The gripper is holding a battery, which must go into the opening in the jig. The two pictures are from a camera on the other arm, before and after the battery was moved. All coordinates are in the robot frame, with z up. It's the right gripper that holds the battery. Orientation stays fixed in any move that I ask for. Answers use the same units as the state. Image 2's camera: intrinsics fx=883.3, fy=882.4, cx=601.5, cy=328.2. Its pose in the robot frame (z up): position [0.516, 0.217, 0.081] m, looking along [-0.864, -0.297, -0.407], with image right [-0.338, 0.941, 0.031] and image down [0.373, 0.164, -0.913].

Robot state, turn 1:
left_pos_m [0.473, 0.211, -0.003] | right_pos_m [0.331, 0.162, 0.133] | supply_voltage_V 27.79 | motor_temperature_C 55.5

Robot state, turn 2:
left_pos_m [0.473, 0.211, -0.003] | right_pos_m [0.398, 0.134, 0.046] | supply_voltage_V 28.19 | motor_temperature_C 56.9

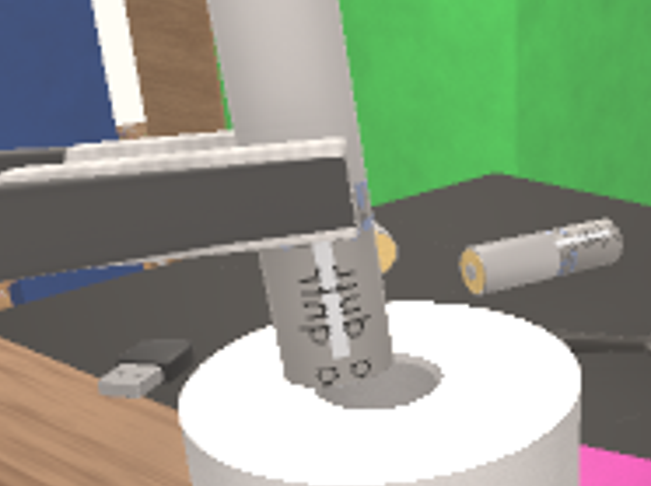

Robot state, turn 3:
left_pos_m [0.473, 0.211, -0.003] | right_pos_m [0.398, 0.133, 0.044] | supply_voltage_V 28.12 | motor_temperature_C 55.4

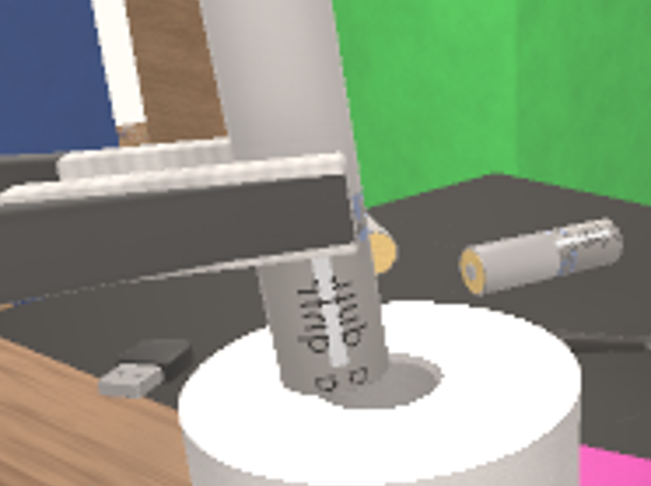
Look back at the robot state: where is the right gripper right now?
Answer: [0.398, 0.133, 0.044]
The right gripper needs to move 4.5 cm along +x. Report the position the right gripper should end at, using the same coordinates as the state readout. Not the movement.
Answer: [0.443, 0.133, 0.044]
